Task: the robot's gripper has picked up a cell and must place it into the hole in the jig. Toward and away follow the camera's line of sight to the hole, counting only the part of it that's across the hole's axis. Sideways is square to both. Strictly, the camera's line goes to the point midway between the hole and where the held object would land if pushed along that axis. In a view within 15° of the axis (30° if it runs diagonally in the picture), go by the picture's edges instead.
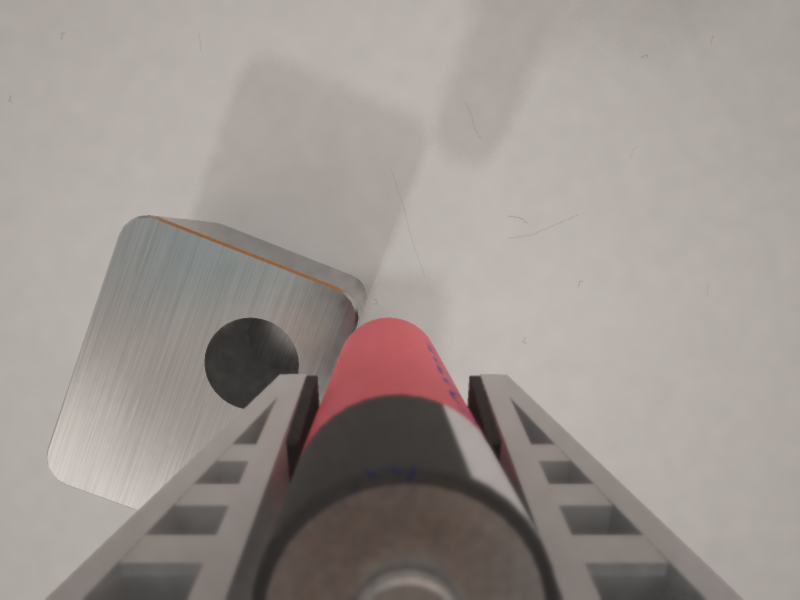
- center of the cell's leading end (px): (388, 366)
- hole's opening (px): (251, 364)
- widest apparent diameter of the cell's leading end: 99 px
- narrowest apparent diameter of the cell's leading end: 97 px
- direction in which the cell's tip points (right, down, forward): [-0.03, -0.10, 1.00]
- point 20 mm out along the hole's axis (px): (221, 390)
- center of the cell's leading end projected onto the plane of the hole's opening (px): (388, 355)
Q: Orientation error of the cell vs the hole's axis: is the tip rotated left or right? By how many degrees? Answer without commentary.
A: left, 1°
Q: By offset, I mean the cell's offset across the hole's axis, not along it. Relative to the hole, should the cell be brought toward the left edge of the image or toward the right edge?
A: It should be brought toward the left edge.
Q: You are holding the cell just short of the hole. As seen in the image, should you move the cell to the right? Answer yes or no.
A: No
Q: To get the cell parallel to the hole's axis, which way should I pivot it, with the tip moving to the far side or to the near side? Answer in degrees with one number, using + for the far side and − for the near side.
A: -1
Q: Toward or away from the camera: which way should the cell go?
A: Away from the camera
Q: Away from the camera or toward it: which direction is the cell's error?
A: Toward the camera.
